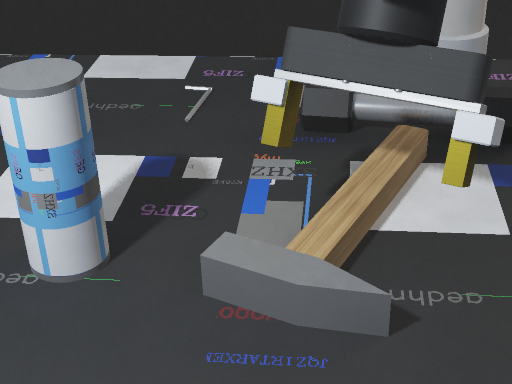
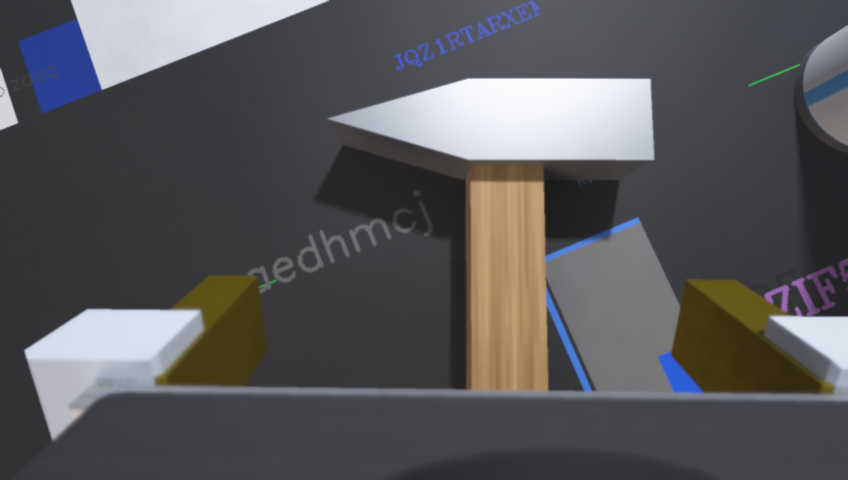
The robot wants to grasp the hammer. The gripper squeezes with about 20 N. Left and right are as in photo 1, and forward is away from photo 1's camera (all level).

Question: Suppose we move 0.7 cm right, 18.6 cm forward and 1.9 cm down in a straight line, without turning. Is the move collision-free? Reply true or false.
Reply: true
